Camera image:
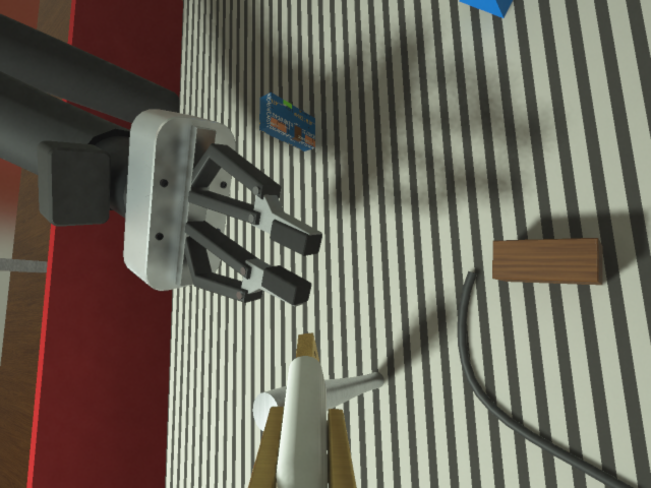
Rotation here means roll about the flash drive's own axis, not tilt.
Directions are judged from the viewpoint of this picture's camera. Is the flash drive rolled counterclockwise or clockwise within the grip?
Counterclockwise
